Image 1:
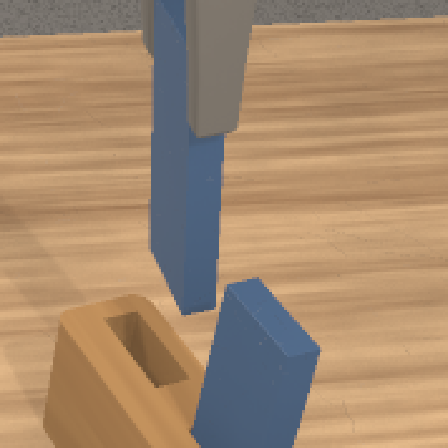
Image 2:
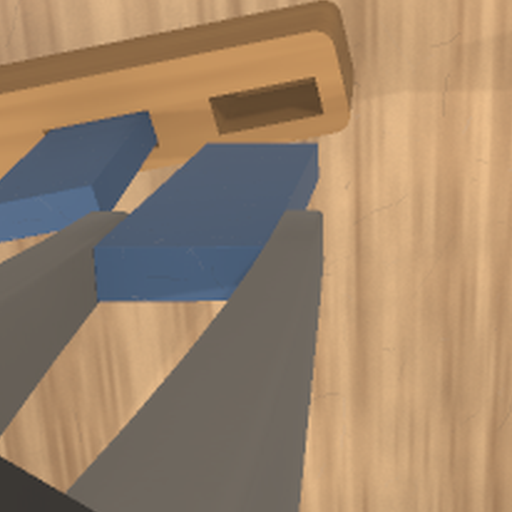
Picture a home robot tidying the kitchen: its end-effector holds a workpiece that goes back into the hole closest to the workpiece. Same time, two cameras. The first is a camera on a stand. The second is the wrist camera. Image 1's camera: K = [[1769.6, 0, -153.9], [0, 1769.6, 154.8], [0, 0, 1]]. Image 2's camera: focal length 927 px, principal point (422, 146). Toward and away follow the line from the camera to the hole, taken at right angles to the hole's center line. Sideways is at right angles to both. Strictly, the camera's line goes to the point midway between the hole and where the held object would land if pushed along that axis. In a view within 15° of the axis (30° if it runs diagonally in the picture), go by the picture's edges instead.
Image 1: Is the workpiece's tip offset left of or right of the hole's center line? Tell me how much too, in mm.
Right, 5 mm
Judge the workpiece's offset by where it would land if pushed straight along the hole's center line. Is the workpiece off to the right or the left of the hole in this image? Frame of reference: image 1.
The right
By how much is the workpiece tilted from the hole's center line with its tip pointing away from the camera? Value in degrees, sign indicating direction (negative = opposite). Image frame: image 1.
5.3
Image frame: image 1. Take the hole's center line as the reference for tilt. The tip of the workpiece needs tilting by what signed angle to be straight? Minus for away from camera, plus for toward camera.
+5.3°
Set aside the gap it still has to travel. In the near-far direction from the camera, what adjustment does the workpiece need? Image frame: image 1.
Move it nearer the camera.
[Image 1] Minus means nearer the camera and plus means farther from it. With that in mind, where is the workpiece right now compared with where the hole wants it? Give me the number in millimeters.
+4 mm
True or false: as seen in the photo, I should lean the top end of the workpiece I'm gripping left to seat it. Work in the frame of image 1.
False
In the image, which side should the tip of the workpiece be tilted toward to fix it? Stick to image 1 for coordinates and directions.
Left
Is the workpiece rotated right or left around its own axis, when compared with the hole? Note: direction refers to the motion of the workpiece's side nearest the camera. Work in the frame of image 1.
Left
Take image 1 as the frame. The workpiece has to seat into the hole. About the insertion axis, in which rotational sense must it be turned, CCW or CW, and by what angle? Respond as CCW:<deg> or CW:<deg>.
CCW:11.2
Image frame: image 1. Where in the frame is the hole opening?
(146, 348)
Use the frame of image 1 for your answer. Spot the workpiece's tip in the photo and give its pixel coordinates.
(181, 278)
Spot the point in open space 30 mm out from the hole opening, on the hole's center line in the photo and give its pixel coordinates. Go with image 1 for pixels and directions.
(164, 258)
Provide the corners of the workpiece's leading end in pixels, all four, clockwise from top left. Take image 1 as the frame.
(149, 248), (181, 242), (215, 309), (182, 316)
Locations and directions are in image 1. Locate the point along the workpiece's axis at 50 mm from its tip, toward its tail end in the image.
(187, 123)
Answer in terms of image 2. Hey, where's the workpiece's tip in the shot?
(263, 160)
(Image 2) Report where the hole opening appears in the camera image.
(266, 106)
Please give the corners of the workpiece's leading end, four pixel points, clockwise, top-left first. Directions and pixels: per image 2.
(207, 143), (318, 142), (319, 178), (209, 178)
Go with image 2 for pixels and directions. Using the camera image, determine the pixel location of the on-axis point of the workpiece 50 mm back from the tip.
(221, 219)
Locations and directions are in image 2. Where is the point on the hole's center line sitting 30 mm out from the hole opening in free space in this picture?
(250, 147)
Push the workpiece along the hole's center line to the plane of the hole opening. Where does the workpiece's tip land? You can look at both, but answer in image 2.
(273, 130)
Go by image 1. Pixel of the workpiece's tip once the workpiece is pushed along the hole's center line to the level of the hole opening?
(168, 342)
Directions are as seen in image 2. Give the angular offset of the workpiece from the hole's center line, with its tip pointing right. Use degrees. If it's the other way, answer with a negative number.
4.6
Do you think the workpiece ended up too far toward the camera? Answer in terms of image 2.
No
